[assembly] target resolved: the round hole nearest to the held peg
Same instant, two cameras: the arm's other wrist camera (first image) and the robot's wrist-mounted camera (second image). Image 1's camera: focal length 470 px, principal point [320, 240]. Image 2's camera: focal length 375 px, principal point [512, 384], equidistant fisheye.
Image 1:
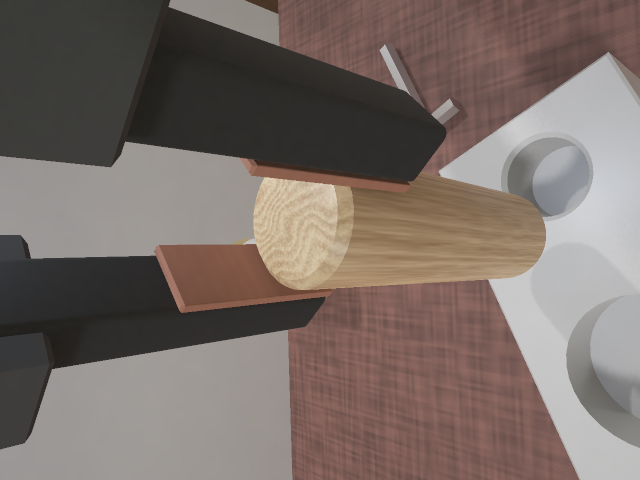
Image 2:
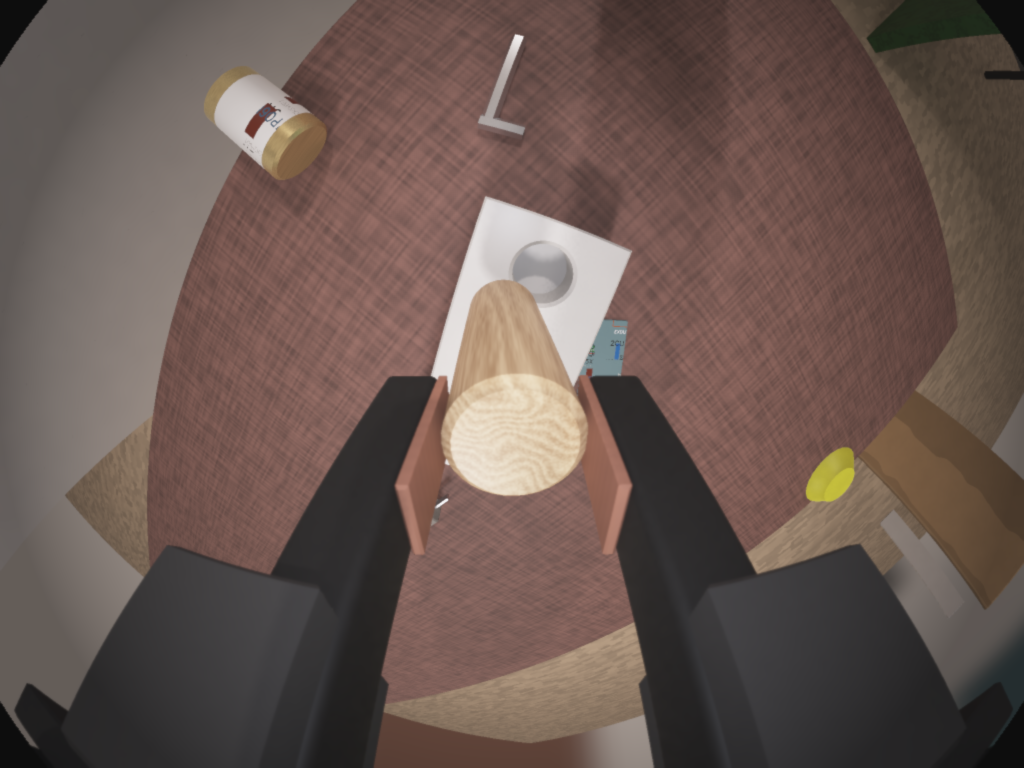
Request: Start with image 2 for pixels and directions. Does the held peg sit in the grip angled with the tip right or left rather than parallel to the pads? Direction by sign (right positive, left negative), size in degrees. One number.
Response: -3

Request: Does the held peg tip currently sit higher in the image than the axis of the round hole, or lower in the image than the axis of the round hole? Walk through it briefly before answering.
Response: Tip at [503, 311], round hole at [543, 274]
Gap along the axis ≈ 22.6 mm
Pushed straight in, it lands at [504, 299]
Its miss has a component of 25.4 px down in the image
Scale that way ≈ 2.05 px/mm
Offset = 25.4 / 2.05 = 12.4 mm
Answer: Lower

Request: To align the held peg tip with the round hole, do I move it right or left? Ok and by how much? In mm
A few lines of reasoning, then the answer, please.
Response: Tip at [503, 311], round hole at [543, 274]
Gap along the axis ≈ 22.6 mm
Pushed straight in, it lands at [504, 299]
Its miss has a component of 38.7 px left
Scale that way ≈ 2.11 px/mm
Offset = 38.7 / 2.11 = 18.3 mm
Answer: Right, 18.3 mm

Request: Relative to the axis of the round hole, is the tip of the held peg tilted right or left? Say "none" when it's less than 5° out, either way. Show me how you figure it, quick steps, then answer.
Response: Tip at [503, 311]
50 mm back along its center line: [507, 355]
If it were straight, that would be at [499, 355]
The difference has a component of 8.2 px right
At about 3.37 px/mm, that's 8.2 / 3.37 = 2.4 mm
Its rear end leans asin(2.4 / 50) = 3° that way, so its tip points left
Answer: none

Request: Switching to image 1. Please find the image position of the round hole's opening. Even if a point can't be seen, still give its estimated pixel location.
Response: [543, 176]

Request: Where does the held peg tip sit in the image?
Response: [504, 236]

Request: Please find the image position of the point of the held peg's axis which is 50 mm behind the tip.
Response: [422, 228]

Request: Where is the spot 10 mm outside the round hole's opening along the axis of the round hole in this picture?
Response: [532, 174]

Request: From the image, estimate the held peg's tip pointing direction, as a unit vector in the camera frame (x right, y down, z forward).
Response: [0.71, 0.03, 0.71]

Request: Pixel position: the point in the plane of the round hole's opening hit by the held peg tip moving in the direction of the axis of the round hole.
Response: [532, 236]
